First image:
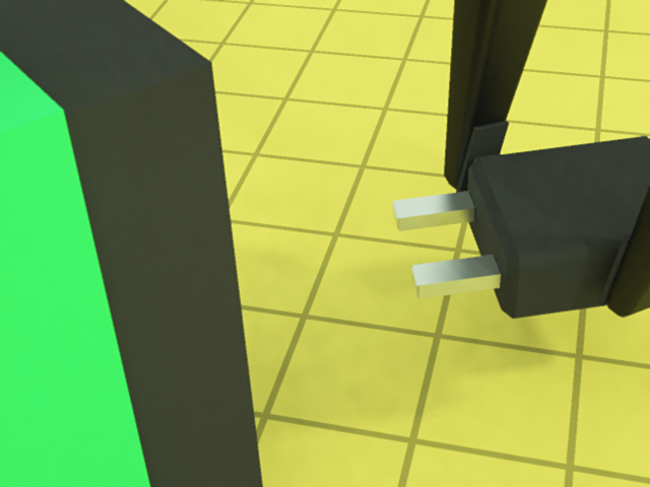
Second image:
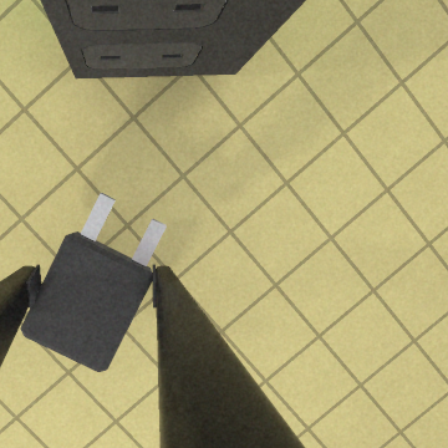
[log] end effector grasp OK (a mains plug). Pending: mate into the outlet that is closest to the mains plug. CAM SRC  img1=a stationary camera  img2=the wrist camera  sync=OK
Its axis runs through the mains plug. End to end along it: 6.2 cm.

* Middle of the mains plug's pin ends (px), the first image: (404, 248)
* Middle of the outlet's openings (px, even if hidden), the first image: (178, 320)
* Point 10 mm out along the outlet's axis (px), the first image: (221, 298)
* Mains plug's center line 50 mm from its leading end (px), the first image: (624, 218)
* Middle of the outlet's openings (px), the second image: (141, 57)
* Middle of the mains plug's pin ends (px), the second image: (134, 208)
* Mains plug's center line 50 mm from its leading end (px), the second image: (77, 322)
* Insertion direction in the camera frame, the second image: [-0.04, -0.99, -0.15]
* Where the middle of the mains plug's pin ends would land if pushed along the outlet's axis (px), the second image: (128, 62)
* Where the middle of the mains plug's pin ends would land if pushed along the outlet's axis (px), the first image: (194, 356)
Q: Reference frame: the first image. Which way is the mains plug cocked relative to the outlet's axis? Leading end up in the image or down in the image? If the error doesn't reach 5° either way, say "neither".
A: Up
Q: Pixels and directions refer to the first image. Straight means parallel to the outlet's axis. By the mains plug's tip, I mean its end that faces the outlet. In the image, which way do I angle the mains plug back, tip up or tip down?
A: Tip down
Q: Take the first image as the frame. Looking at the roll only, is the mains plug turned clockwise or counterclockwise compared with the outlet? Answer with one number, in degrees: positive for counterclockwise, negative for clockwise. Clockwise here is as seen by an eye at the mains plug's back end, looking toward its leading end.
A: 2.8
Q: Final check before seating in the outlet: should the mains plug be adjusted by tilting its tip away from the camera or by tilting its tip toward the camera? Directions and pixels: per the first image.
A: It should be adjusted by tilting its tip 22.2° toward the camera.
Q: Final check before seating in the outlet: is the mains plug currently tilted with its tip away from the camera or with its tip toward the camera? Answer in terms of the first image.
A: It is tilted with its tip 22.2° away from the camera.
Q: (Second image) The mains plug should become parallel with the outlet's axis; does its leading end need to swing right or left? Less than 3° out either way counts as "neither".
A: Left
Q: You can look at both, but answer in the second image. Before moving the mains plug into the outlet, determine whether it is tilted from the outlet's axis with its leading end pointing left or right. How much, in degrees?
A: Right, 28.9°
